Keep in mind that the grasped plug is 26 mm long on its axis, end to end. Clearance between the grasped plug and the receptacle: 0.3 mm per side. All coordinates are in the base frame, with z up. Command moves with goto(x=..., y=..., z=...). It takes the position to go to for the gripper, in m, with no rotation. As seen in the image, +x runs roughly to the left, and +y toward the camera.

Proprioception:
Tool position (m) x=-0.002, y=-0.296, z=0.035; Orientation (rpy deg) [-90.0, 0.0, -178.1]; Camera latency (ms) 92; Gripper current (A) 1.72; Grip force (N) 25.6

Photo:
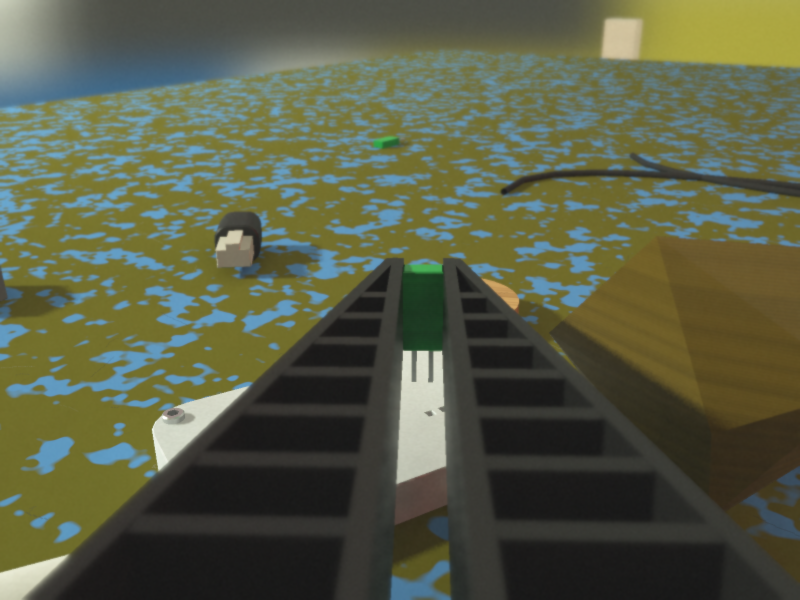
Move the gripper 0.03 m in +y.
goto(x=-0.002, y=-0.266, z=0.035)
